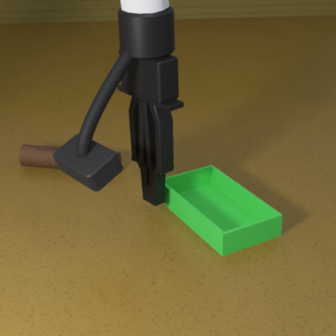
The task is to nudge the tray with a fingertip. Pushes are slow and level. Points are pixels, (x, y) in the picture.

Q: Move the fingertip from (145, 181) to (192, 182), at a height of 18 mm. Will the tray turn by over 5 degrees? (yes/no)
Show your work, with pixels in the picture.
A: In the picture, it goes mostly right.
The center of mass is at (216, 209). Projected to the push's height, it's at (216, 202).
The push's line passes above the center of mass.
Pushing right, above the center of mass, turns it clockwise.
Answer: yes
